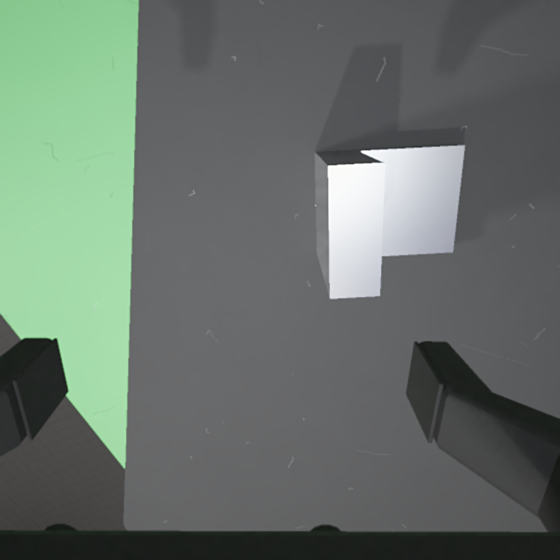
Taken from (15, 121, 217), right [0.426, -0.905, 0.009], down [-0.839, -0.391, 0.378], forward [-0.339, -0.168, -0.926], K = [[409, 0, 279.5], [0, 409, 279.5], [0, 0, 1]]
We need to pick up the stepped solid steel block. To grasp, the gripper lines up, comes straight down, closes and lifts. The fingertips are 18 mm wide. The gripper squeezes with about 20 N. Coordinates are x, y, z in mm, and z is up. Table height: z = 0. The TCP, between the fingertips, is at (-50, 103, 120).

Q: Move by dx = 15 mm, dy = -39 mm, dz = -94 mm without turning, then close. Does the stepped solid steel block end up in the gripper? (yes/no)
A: yes

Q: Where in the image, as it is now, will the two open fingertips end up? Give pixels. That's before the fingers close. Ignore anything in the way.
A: (241, 261) and (436, 264)
